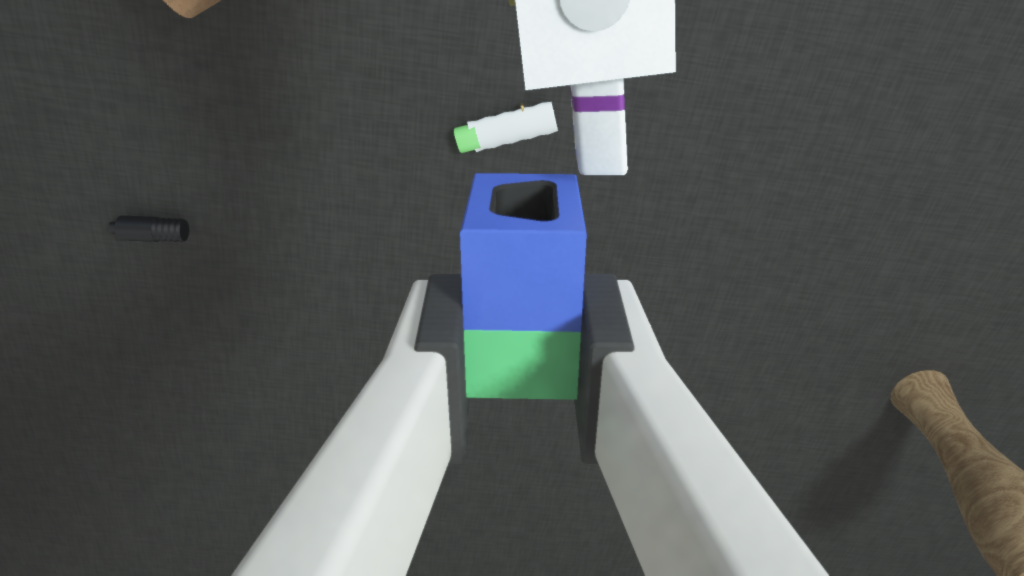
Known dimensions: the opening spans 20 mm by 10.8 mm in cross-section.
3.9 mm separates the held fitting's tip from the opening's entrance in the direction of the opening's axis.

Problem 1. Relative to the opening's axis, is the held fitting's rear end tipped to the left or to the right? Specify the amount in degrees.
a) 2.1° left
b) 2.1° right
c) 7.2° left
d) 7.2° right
c
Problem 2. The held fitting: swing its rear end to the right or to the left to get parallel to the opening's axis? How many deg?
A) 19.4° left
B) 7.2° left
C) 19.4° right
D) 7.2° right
D
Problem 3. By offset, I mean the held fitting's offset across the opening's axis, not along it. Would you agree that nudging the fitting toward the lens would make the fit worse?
No
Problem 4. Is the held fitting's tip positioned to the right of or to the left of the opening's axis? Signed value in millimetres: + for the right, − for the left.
14
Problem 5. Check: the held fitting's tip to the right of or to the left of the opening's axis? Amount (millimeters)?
14 mm right
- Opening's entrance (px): (524, 199)
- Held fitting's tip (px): (599, 162)
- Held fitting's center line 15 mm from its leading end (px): (594, 83)
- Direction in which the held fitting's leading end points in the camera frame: [0.12, 0.87, 0.47]
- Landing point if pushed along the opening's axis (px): (598, 181)
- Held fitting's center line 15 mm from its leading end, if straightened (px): (605, 82)
